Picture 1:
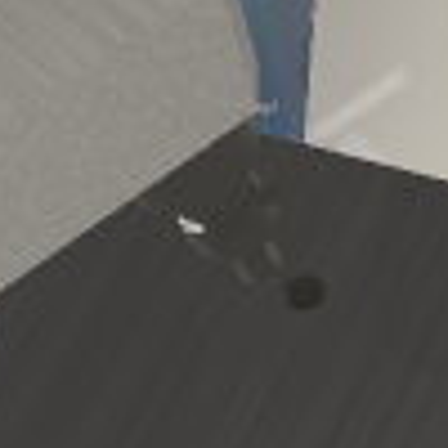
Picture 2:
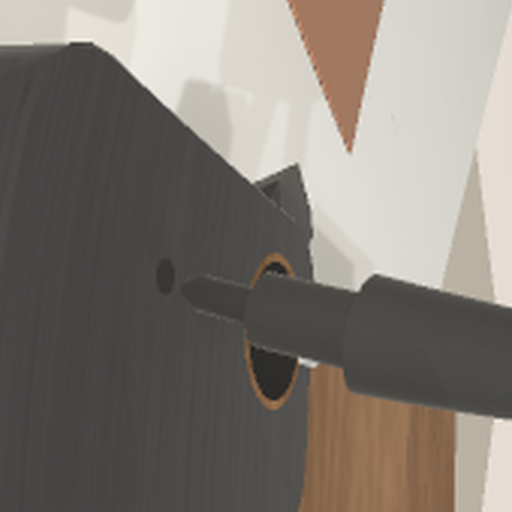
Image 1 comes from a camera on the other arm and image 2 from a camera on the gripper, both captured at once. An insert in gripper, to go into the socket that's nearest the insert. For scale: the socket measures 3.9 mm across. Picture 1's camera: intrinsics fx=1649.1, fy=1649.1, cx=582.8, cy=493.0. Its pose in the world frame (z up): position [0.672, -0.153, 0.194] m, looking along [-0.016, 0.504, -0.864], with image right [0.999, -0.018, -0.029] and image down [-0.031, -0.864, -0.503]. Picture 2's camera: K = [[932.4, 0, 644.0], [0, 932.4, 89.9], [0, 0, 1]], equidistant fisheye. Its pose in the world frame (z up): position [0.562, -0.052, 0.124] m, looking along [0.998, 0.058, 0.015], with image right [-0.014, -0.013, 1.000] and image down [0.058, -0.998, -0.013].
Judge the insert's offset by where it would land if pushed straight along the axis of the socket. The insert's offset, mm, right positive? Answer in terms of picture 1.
-2.7 mm
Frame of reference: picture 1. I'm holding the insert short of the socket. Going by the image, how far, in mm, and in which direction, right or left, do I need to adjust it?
2.7 mm, right
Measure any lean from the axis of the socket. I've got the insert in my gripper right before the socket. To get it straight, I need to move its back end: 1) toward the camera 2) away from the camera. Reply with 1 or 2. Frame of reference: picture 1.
2
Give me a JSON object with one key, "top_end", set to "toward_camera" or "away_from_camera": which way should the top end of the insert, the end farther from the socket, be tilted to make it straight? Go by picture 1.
{"top_end": "away_from_camera"}
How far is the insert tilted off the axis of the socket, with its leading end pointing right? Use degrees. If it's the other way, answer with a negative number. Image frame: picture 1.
8
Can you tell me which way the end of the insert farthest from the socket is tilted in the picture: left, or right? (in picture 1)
Left
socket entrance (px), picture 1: [304, 292]
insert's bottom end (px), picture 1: [266, 275]
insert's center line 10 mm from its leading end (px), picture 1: [227, 215]
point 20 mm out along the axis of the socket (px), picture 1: [259, 135]
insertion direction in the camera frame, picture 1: [0.03, 0.50, 0.86]
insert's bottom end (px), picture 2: [185, 289]
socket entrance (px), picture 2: [165, 275]
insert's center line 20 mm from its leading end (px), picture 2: [375, 336]
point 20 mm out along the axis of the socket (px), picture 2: [354, 284]
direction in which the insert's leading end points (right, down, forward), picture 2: [-0.99, -0.14, 0.10]
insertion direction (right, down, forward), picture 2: [-1.00, 0.01, -0.02]
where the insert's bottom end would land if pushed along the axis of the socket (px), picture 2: [153, 287]
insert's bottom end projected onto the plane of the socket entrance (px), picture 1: [274, 300]
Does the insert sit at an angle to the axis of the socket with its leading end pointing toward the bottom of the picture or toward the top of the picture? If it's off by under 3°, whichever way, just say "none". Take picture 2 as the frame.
up
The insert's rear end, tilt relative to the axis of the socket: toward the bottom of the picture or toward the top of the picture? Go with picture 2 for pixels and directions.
down
